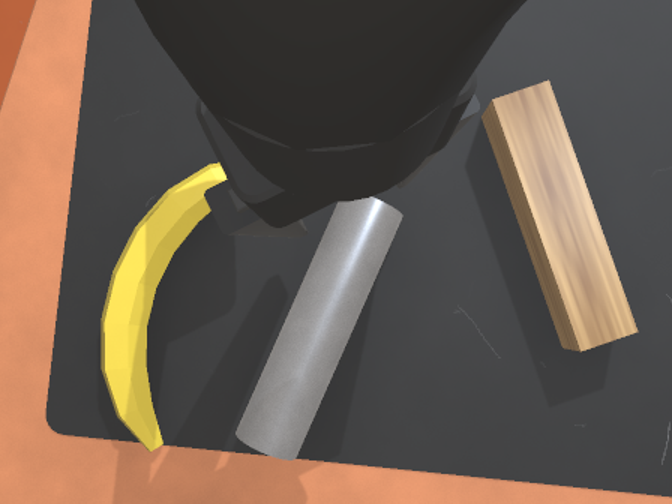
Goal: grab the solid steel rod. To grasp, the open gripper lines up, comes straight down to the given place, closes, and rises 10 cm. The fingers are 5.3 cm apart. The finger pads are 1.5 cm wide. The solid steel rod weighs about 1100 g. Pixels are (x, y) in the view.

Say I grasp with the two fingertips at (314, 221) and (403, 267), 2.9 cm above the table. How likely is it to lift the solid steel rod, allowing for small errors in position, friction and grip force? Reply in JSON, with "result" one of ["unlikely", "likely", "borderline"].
{"result": "unlikely"}
